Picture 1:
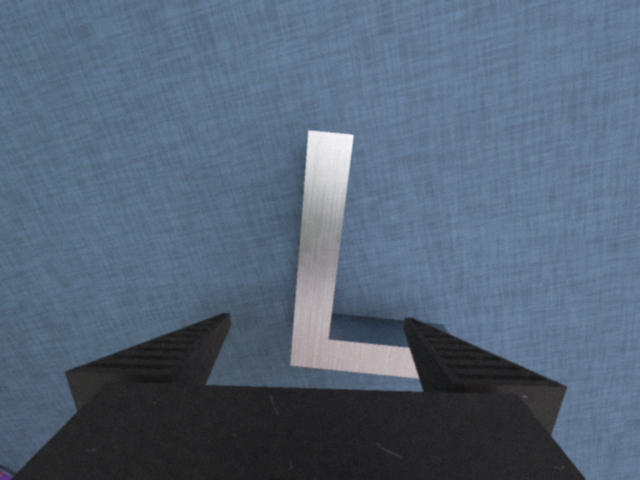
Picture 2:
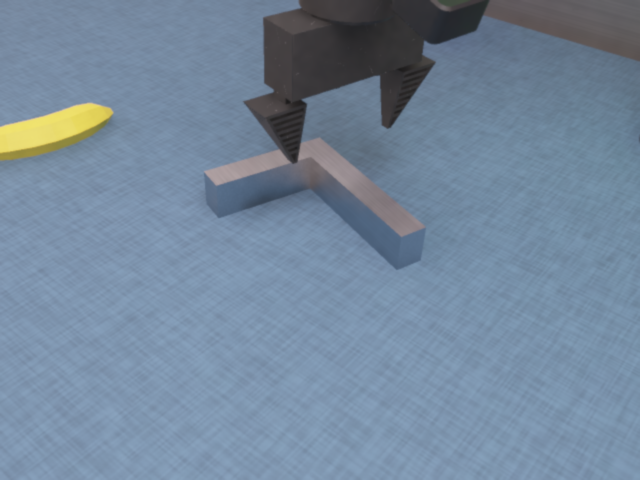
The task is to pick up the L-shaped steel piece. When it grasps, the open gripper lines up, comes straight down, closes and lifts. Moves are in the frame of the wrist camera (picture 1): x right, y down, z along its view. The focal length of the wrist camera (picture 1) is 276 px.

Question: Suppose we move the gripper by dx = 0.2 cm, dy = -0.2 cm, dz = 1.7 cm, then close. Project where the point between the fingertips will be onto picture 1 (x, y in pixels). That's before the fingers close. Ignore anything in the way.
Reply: (321, 308)

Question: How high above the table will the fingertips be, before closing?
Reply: 3.5 cm

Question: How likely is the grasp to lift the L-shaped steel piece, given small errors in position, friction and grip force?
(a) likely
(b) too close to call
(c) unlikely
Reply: c

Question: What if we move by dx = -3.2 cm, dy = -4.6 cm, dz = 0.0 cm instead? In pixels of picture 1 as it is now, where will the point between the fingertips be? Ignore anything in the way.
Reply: (247, 223)

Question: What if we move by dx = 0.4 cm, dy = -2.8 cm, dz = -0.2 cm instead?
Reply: (324, 262)

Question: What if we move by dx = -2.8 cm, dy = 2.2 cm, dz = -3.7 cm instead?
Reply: (230, 420)

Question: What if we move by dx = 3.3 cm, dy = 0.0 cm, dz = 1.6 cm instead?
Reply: (380, 312)
